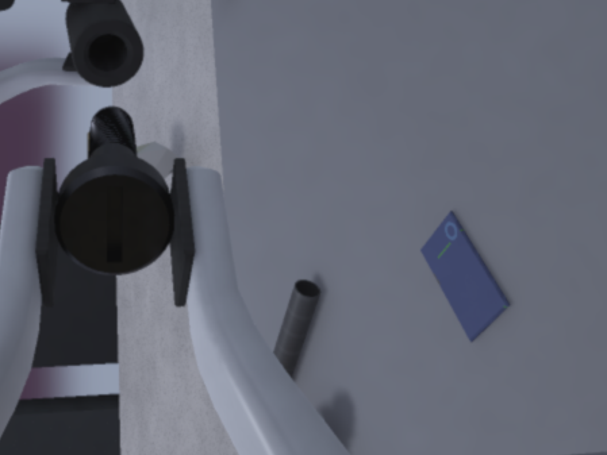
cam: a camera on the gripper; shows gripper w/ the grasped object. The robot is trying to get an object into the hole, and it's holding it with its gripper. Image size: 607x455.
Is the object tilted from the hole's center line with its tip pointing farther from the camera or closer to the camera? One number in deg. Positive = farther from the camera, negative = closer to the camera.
8

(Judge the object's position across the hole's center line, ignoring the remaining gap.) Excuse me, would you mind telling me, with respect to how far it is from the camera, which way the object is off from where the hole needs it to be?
Too near the camera

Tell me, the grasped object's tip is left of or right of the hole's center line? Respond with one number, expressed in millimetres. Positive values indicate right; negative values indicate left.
-3.7

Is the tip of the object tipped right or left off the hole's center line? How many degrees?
4° right

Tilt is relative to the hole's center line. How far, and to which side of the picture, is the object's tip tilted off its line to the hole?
4° to the right

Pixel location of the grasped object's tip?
(111, 125)

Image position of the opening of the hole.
(108, 54)

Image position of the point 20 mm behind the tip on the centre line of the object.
(113, 167)

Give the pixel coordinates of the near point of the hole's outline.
(102, 36)

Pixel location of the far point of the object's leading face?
(117, 145)

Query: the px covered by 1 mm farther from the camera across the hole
3.9

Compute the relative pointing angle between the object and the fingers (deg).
28

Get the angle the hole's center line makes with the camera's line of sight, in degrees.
20

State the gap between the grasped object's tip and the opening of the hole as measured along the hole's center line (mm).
41.7

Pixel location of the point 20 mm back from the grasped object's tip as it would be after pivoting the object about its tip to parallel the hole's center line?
(126, 180)

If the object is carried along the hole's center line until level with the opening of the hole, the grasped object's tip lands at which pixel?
(91, 52)
